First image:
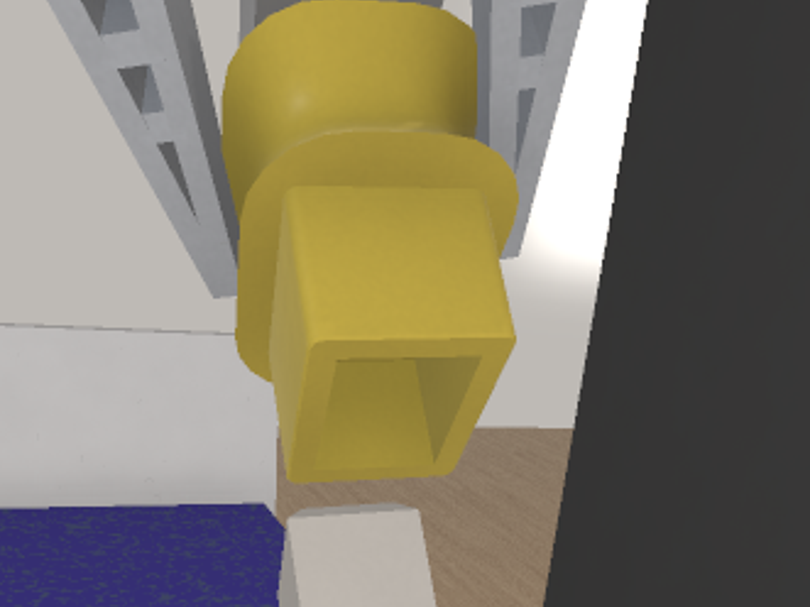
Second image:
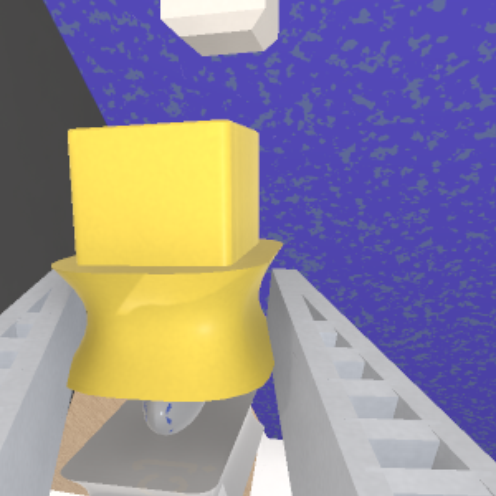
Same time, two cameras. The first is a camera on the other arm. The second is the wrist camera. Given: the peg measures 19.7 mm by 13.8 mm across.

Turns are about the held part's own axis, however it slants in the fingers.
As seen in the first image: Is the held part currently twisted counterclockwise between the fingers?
No

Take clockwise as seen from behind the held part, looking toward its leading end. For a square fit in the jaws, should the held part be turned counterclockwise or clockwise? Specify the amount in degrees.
15° clockwise

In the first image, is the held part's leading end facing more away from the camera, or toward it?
Toward

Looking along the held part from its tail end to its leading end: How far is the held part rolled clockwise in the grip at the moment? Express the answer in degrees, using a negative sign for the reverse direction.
-15

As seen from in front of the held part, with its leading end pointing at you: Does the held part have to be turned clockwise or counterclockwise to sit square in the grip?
Counterclockwise
